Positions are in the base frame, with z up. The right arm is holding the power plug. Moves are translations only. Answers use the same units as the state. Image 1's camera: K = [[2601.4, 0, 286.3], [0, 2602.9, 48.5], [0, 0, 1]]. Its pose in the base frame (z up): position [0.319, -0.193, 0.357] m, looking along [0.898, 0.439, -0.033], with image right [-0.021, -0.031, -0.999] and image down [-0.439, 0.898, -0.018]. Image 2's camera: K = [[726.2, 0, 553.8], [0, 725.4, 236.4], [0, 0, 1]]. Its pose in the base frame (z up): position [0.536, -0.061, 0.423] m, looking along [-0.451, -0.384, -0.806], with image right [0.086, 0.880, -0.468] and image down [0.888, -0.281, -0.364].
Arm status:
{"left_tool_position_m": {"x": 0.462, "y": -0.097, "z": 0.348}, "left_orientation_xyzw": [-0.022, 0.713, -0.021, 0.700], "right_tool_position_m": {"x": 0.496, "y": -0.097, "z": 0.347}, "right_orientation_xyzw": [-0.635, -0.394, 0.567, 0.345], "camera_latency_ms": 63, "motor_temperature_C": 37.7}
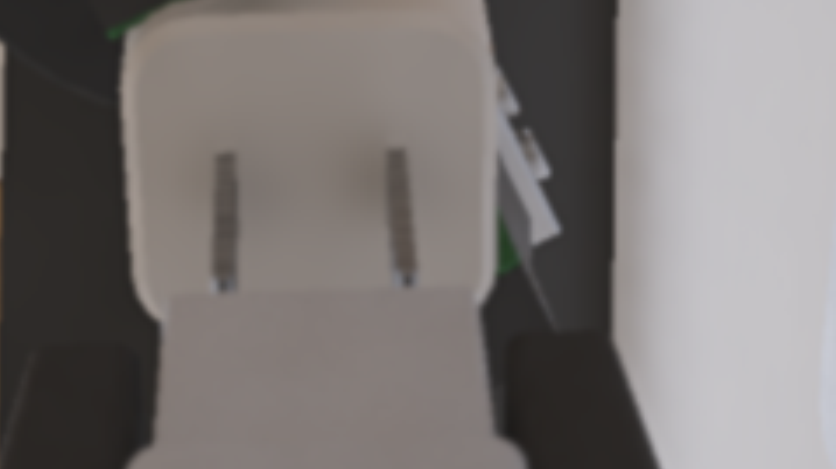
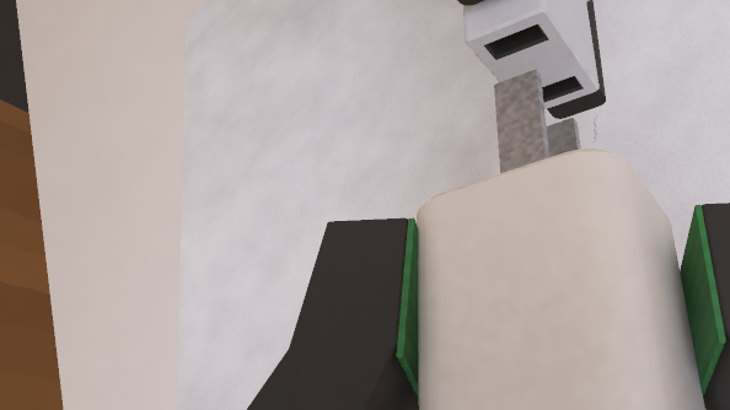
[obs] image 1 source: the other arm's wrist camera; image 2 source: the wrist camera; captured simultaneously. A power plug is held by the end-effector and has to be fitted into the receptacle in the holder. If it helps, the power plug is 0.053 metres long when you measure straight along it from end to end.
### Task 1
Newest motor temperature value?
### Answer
37.7 C

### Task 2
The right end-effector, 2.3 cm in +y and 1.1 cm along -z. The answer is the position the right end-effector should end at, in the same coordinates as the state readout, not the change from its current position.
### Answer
{"x": 0.496, "y": -0.074, "z": 0.336}
